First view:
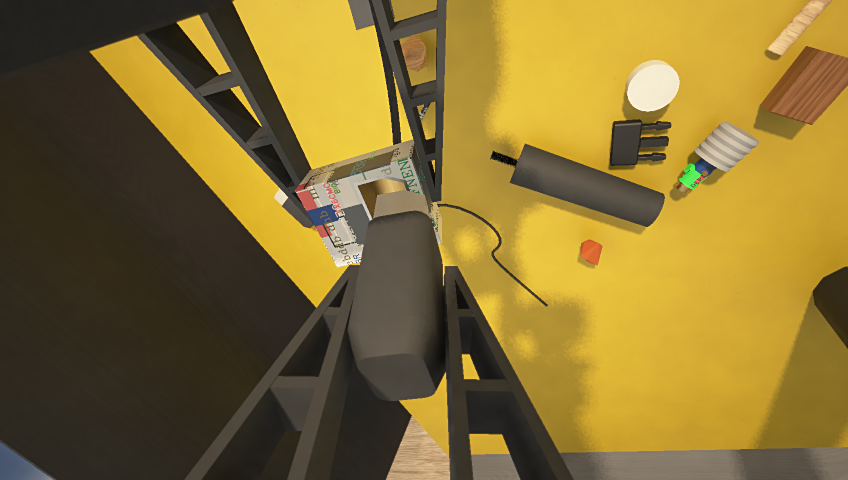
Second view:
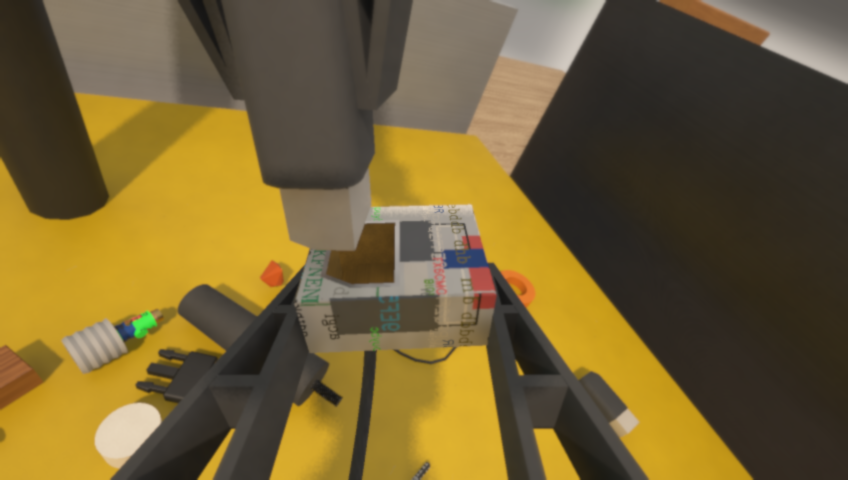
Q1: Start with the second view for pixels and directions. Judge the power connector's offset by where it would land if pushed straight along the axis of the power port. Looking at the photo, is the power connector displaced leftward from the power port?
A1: Yes
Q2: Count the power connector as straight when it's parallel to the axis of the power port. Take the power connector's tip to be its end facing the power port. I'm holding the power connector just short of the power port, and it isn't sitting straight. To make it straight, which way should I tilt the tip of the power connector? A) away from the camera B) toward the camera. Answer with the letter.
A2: A
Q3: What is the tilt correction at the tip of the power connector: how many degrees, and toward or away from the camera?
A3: 7.7° away from the camera
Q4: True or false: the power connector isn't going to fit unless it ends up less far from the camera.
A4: True
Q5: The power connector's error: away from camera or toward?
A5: Away from the camera.
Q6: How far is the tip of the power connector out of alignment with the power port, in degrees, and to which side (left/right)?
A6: 2.1 degrees, left
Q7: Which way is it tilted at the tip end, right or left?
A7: left
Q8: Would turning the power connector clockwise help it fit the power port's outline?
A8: No.
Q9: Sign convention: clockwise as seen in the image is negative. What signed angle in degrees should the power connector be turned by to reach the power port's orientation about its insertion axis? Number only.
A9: 5.1
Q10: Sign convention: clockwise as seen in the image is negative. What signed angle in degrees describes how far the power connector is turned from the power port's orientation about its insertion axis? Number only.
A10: -5.1
